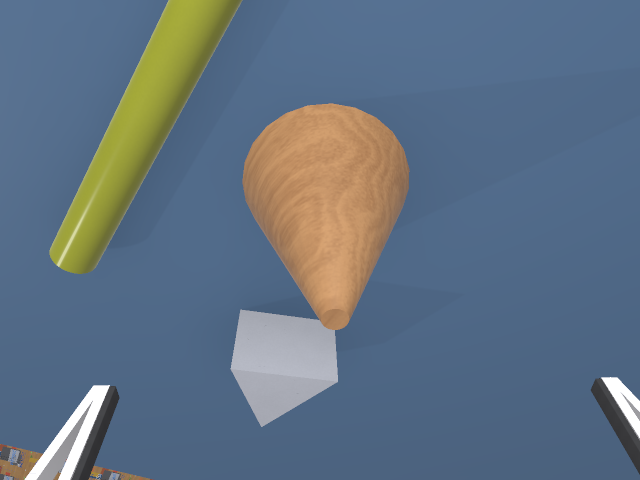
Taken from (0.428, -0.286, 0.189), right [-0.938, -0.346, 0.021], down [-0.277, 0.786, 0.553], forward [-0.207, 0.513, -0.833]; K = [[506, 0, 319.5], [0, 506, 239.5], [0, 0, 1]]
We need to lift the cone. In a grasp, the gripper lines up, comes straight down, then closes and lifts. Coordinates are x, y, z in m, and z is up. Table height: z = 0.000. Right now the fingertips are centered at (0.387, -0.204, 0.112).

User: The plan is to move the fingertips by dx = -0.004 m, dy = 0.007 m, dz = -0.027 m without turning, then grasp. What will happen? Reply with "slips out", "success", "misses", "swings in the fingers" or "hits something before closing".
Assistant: misses

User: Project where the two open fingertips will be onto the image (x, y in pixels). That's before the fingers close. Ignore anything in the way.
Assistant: (158, 332) and (541, 327)
